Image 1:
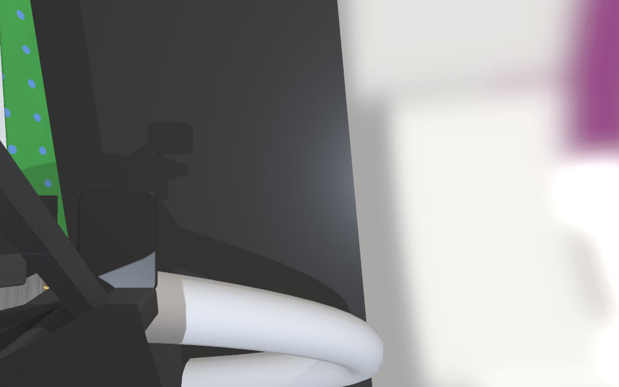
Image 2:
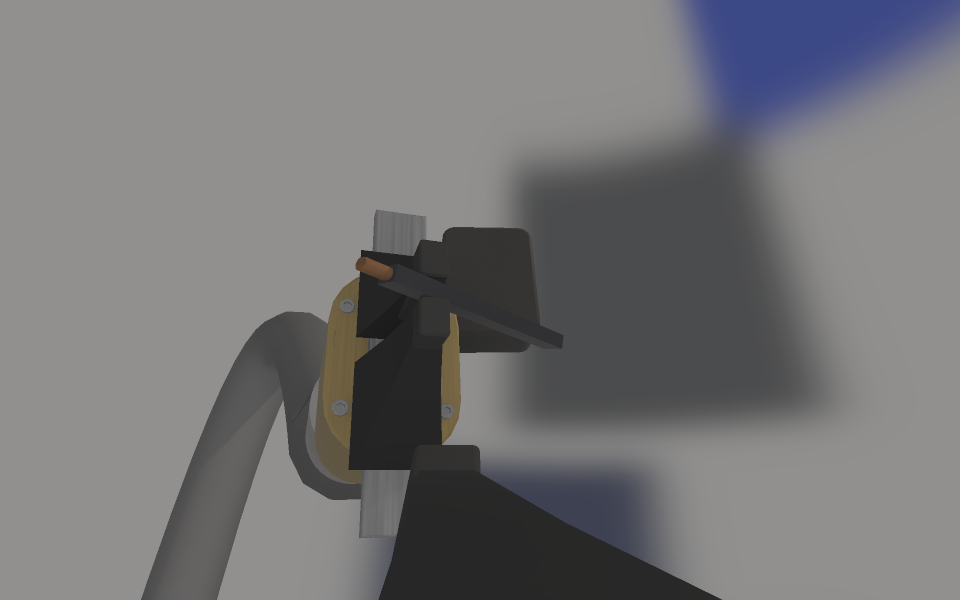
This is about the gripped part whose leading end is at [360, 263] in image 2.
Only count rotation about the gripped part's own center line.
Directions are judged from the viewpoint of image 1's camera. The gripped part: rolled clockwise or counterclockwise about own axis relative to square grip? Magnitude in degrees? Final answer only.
counterclockwise, 15°

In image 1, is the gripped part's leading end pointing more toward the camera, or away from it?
away

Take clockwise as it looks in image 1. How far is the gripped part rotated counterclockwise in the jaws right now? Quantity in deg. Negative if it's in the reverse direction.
15
